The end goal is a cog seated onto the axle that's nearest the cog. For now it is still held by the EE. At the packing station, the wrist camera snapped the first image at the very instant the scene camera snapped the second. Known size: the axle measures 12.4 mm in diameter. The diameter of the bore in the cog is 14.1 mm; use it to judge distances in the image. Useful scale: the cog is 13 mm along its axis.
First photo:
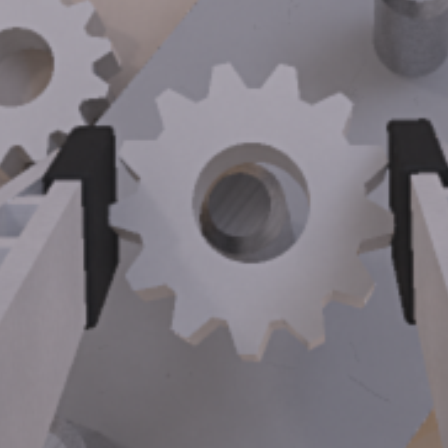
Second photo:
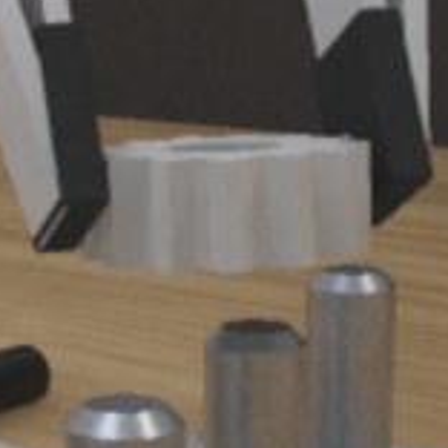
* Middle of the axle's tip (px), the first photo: (239, 204)
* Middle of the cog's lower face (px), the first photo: (255, 217)
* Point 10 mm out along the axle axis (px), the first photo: (233, 188)
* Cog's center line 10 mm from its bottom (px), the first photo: (251, 205)
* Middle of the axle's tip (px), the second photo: (255, 326)
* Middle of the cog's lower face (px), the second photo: (226, 252)
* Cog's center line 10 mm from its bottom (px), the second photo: (223, 168)
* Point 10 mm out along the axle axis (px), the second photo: (256, 242)
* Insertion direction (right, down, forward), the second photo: [0.01, 0.98, 0.21]
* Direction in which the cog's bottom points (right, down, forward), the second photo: [0.04, 0.98, 0.18]
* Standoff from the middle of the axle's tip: 8.5 mm
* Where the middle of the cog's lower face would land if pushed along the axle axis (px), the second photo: (226, 322)
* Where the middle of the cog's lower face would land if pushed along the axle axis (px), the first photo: (259, 230)
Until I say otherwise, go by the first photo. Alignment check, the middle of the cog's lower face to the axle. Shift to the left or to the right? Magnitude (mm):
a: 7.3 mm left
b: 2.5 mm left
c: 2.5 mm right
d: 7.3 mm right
b
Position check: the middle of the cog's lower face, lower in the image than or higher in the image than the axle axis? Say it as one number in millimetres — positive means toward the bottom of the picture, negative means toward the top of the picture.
3.4
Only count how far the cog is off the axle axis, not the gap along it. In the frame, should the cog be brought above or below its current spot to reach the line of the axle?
Above
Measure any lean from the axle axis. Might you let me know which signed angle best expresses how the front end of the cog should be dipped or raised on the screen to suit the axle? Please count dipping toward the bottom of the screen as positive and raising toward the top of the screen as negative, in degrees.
+2°
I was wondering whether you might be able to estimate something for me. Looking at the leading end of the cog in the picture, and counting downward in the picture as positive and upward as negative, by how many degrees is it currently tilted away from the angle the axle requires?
-2°
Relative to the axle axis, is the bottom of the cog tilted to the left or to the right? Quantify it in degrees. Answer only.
Left, 1°
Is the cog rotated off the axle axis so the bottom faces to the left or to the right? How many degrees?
Left, 1°
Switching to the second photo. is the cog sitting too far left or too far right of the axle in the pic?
too far left
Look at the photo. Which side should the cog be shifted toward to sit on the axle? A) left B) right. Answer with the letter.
B
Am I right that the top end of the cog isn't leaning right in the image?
Yes
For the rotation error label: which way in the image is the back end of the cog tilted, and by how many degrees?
Left, 2°
